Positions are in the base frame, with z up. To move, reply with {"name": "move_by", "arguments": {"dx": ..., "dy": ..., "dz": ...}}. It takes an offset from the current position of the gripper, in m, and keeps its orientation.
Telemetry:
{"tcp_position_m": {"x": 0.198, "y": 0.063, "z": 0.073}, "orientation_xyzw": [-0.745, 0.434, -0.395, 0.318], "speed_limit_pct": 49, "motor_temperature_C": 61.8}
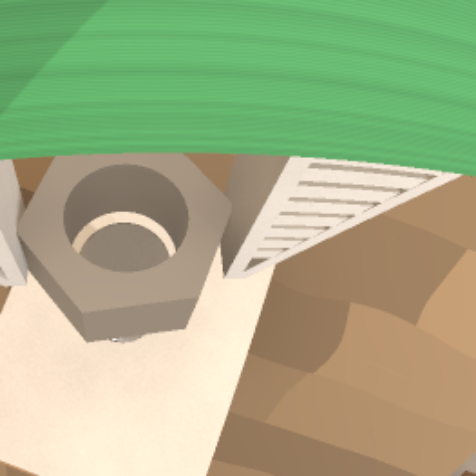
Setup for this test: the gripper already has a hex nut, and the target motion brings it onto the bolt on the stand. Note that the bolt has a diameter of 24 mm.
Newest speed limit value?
49%
